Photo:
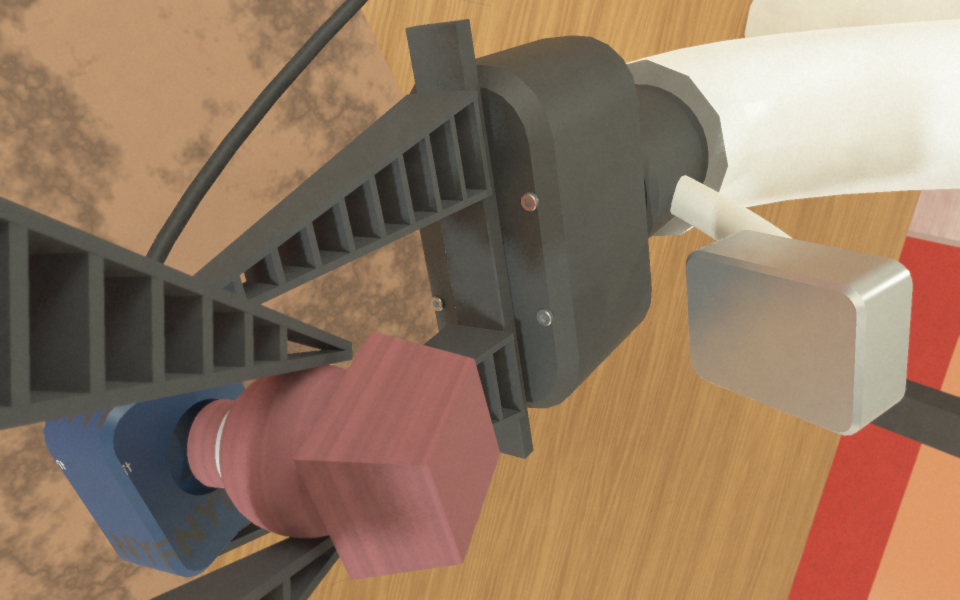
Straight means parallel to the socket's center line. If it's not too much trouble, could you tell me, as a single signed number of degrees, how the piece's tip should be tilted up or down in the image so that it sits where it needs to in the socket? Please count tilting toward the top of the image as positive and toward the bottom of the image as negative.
+4°
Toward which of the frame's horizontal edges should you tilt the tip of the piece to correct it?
Toward the top edge
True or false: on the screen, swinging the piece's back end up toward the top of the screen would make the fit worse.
True
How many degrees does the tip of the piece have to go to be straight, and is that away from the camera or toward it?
7°, away from the camera
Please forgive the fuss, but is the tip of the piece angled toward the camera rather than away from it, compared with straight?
Yes
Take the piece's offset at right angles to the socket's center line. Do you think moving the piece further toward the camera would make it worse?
Yes
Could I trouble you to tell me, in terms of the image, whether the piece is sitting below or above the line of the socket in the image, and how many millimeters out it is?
Above, 0.9 mm
